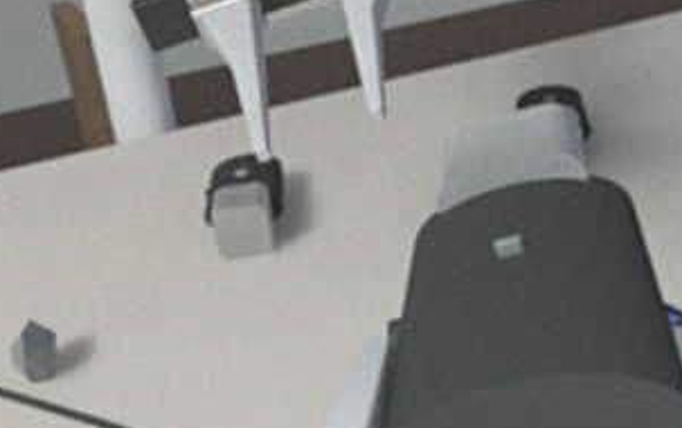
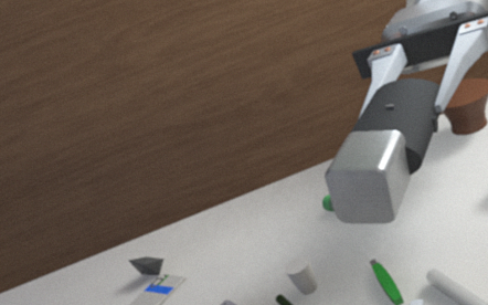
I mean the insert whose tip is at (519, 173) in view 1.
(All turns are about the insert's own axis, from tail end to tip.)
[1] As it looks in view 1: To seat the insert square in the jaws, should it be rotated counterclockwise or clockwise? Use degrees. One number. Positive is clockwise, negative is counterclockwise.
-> 11
